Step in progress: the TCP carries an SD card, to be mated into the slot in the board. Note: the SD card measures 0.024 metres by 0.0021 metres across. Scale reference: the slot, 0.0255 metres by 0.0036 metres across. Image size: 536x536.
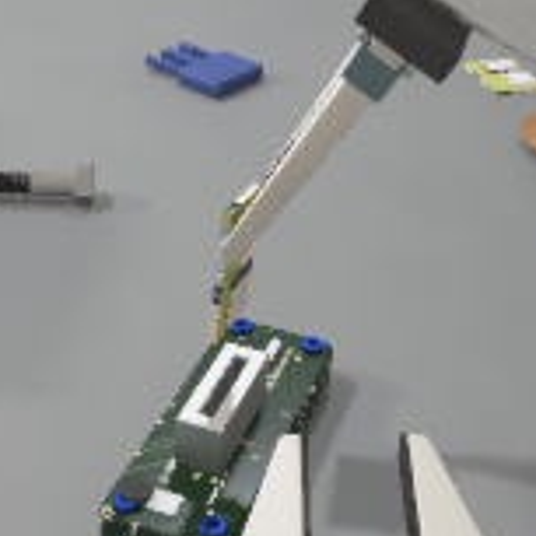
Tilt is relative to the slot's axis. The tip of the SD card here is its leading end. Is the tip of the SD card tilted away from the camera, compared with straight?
No
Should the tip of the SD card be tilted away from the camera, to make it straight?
Yes
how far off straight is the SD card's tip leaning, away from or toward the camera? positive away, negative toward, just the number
-9°
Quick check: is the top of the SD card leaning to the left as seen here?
No.
